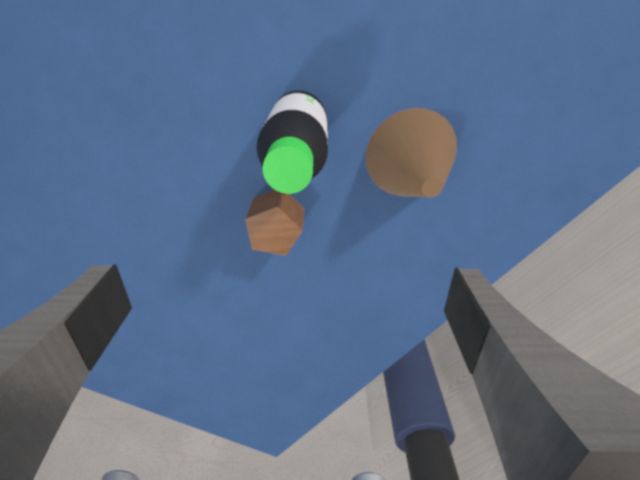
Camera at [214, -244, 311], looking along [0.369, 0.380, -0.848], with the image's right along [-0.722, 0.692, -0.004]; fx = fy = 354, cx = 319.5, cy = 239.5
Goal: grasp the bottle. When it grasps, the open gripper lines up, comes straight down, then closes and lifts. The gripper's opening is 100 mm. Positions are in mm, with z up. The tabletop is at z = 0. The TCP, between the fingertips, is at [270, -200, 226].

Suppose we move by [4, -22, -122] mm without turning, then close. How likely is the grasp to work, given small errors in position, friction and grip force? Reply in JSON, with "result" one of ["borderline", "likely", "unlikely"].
{"result": "borderline"}

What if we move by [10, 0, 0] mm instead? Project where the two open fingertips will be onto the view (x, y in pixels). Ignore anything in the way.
[108, 303] and [422, 306]

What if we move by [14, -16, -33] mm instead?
[108, 228] and [367, 230]
